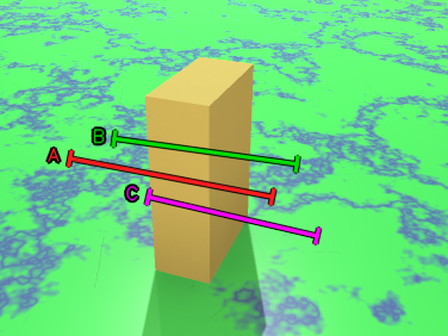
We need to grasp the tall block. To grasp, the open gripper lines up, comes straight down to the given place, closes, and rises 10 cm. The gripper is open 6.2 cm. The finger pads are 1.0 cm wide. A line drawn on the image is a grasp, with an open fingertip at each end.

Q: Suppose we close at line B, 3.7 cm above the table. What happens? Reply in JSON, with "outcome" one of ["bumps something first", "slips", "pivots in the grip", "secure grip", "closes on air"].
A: {"outcome": "secure grip"}
